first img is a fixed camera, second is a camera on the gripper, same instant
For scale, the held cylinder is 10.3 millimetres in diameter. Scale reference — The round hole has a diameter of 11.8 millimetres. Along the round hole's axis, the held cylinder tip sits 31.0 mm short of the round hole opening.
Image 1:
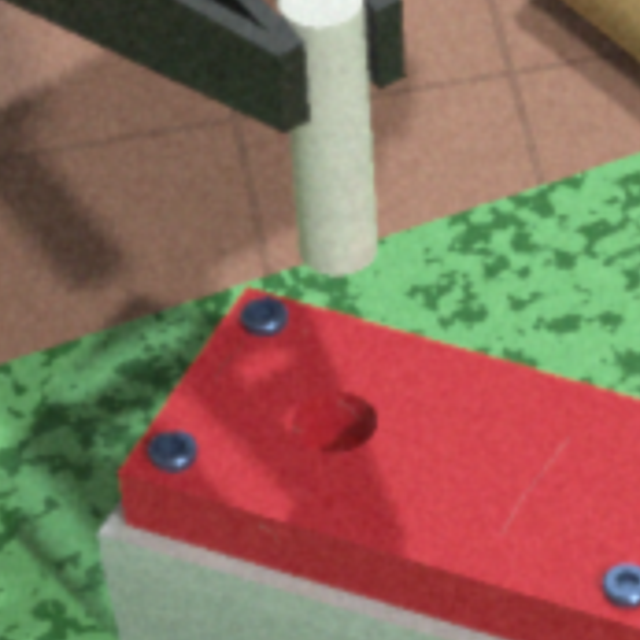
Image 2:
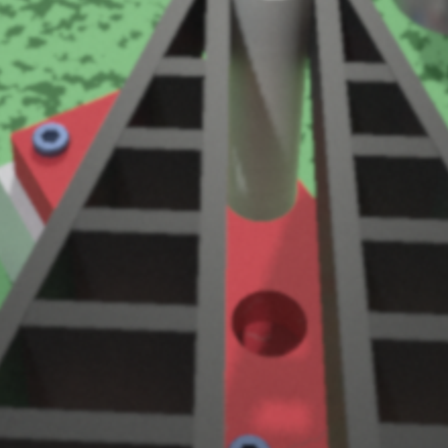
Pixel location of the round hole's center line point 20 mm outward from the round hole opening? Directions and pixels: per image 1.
[327, 317]

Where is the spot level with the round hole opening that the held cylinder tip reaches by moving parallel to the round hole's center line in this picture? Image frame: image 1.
[349, 413]

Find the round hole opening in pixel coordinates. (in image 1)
[334, 422]

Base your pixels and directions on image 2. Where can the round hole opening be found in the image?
[269, 322]

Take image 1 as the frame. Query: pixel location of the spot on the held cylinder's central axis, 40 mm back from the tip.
[321, 11]

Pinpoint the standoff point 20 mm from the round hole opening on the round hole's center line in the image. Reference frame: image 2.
[274, 241]

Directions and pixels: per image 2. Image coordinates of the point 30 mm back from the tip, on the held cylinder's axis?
[268, 38]

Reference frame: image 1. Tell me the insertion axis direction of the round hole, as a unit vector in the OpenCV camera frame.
[-0.05, 0.70, 0.71]

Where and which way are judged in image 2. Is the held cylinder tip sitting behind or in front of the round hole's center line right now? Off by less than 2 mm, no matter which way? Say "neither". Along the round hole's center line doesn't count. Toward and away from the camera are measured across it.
neither

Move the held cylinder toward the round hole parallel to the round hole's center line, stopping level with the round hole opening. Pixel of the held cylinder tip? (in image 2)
[252, 323]

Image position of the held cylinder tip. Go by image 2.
[259, 192]

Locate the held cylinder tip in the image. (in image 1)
[338, 248]
